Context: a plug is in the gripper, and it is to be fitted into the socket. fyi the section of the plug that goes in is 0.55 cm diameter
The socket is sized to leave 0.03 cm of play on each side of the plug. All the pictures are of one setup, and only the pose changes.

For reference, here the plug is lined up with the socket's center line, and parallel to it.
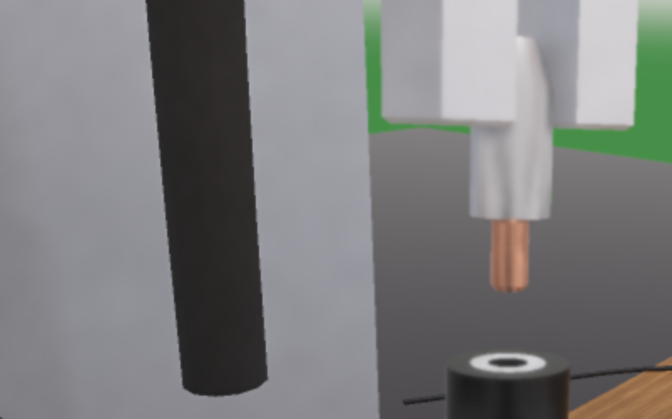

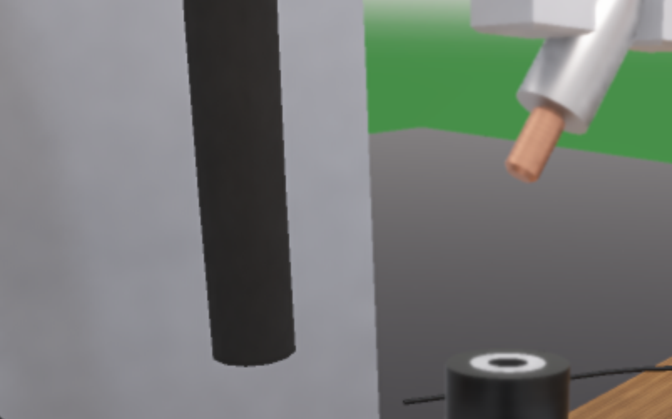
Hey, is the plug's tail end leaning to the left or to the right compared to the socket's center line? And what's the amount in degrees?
26° right
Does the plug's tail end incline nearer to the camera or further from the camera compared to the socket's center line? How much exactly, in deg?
18° further
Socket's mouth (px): [508, 362]
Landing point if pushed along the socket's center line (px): [515, 357]

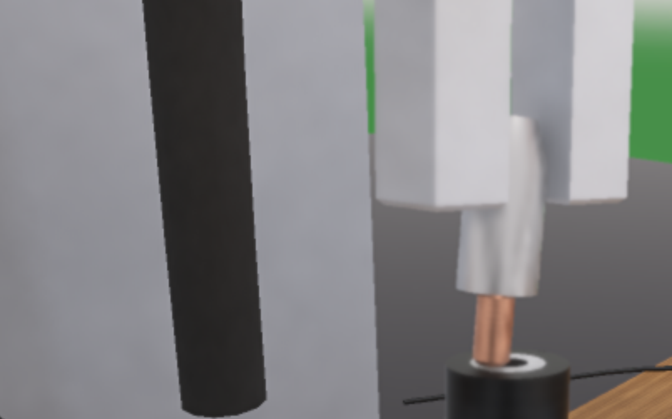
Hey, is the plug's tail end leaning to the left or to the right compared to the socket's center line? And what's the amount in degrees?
4° right
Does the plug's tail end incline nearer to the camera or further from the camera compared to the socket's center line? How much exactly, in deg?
4° further
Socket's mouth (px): [508, 362]
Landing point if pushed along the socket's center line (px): [490, 366]

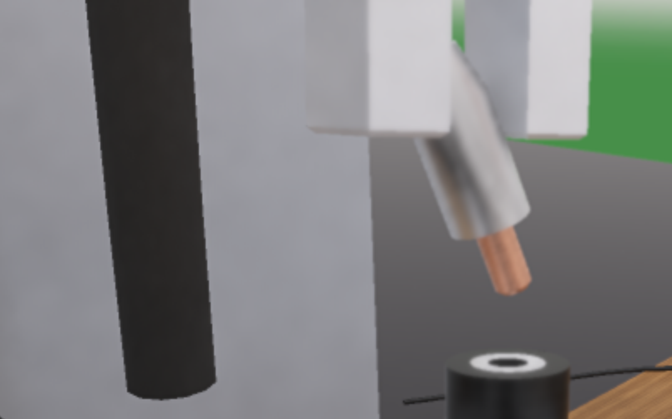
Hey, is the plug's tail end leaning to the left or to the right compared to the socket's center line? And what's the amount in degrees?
20° left
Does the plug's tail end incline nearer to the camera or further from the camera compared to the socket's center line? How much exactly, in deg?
13° nearer
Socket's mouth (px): [508, 362]
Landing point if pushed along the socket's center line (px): [513, 364]

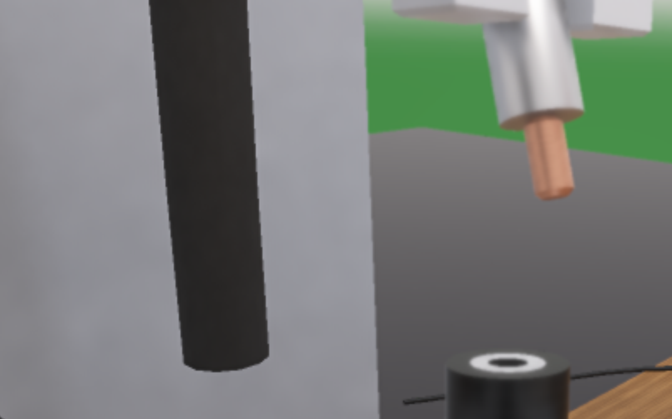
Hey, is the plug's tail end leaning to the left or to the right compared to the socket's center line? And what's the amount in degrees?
11° left
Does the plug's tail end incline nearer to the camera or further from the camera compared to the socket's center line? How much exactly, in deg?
12° further
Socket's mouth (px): [508, 362]
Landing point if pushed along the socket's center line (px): [551, 376]

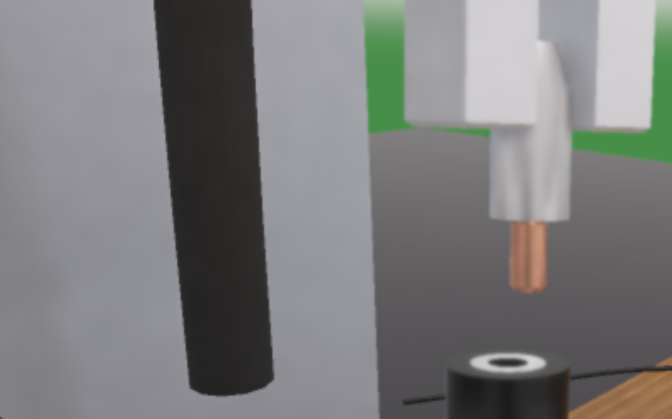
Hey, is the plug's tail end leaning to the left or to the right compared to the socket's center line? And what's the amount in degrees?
0°
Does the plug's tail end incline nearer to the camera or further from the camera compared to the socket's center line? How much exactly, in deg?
0°
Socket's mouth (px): [508, 362]
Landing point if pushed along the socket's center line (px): [526, 360]

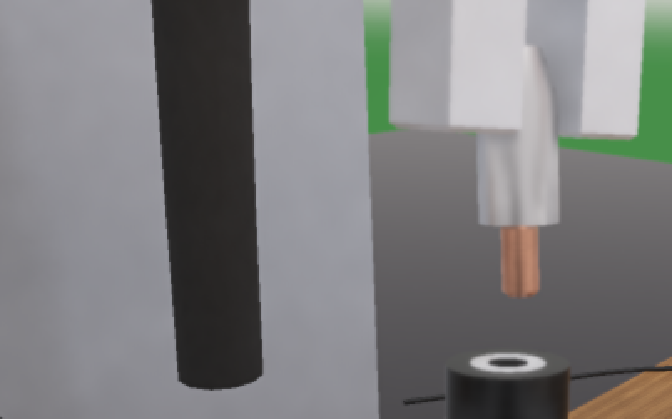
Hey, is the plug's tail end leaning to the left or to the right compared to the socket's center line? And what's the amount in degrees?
2° left
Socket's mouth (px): [508, 362]
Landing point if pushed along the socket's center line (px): [519, 360]

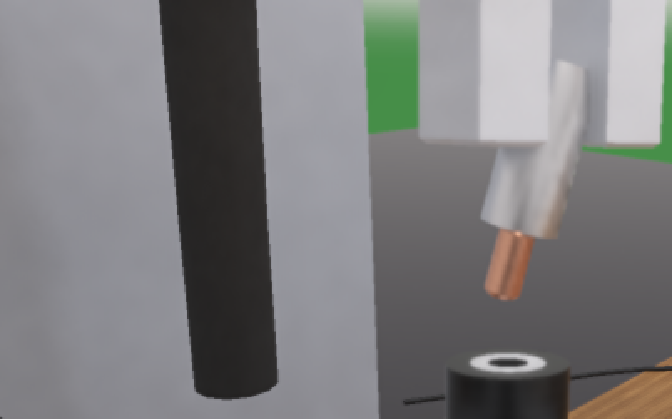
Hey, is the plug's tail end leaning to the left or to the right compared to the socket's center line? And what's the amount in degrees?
14° right
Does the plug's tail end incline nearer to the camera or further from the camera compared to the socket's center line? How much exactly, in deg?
2° nearer
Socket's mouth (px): [508, 362]
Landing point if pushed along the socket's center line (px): [499, 356]
